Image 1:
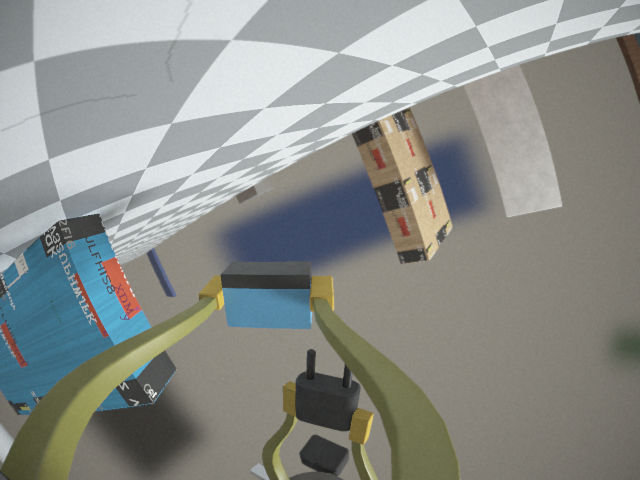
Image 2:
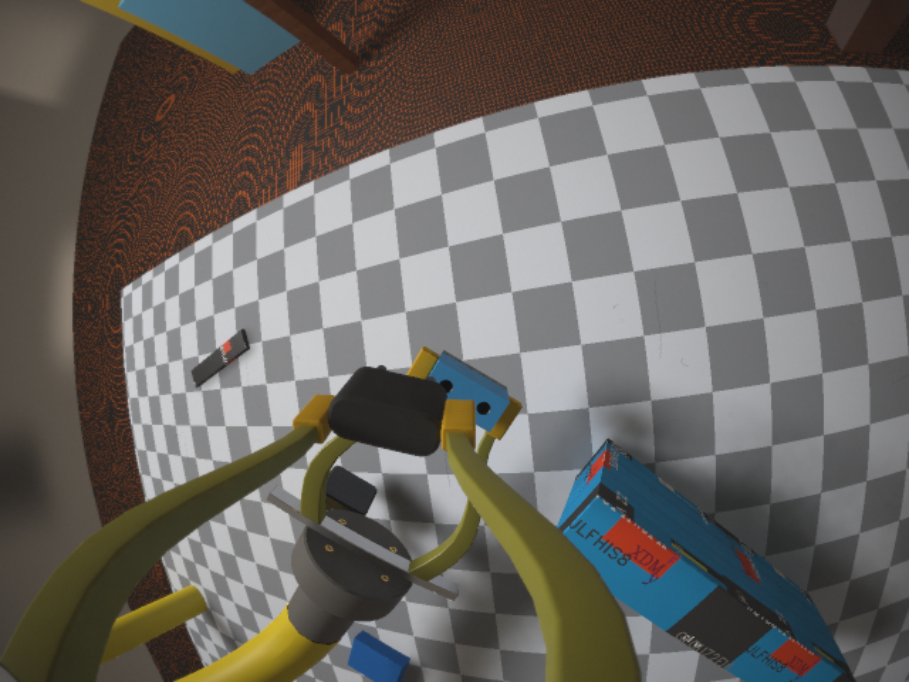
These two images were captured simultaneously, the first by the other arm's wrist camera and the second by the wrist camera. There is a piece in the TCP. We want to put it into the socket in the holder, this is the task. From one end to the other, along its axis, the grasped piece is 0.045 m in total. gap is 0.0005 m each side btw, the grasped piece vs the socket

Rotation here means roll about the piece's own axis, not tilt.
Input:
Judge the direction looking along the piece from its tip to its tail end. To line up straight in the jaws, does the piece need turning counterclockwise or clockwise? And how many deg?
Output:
12 degrees clockwise

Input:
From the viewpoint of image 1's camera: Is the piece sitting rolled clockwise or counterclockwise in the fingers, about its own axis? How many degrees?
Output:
12 degrees counterclockwise

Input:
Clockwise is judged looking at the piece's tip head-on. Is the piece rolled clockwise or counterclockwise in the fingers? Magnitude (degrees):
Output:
12 degrees counterclockwise

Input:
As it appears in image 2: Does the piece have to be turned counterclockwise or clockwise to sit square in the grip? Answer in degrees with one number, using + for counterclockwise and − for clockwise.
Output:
12

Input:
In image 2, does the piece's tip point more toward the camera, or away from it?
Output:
Away
